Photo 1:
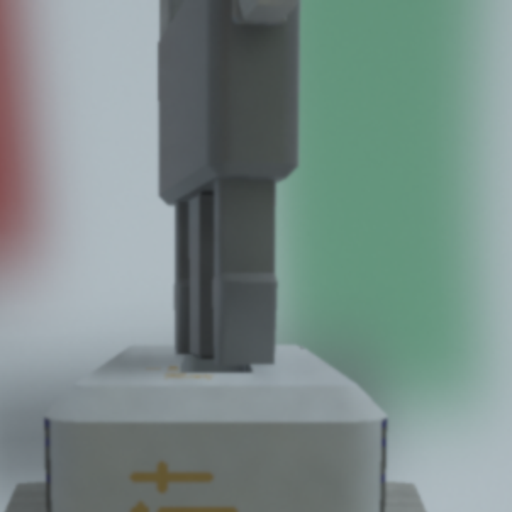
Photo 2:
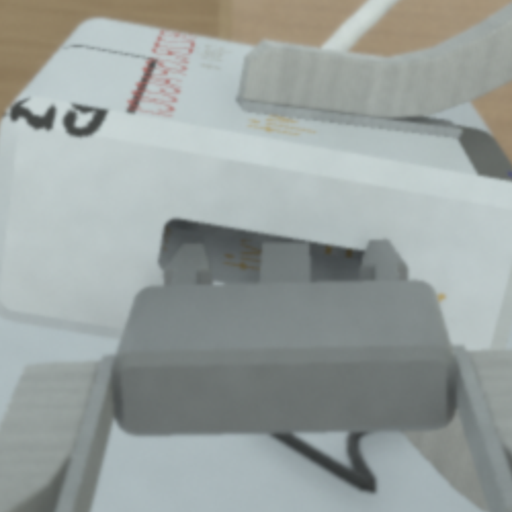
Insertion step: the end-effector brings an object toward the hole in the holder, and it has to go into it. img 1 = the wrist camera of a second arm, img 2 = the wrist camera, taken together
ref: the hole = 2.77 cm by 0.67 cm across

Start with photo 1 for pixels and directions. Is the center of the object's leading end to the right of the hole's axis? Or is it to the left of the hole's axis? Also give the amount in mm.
0.4 mm right

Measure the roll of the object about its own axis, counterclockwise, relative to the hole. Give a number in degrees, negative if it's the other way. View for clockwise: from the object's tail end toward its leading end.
12

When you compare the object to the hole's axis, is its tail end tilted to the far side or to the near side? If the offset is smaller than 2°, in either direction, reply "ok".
ok

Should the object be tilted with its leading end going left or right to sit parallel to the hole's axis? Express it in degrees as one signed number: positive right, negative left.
0

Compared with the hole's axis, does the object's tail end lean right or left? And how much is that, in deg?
0°

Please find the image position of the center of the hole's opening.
[215, 362]

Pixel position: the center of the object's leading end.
[219, 358]

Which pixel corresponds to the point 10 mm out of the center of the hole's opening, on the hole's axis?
[215, 262]

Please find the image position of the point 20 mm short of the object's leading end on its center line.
[220, 155]

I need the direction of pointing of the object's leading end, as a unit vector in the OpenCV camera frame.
[0.00, 0.99, 0.11]

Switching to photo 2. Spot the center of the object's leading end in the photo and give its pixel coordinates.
[286, 263]

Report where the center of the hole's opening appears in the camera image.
[281, 264]

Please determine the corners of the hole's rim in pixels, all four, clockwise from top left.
[165, 215], [407, 257], [395, 312], [156, 271]

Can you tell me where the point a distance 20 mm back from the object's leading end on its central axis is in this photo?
[285, 331]

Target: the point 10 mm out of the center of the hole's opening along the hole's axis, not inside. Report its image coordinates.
[282, 296]

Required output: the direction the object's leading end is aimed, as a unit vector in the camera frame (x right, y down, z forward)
[0.01, -0.34, 0.94]

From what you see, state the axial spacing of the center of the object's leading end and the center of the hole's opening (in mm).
0.4

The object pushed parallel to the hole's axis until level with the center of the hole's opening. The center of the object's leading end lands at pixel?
[286, 262]

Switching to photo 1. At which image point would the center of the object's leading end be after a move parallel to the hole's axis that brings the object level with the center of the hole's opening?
[219, 362]

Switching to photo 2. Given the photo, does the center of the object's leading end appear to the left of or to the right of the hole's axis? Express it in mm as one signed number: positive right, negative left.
0.5
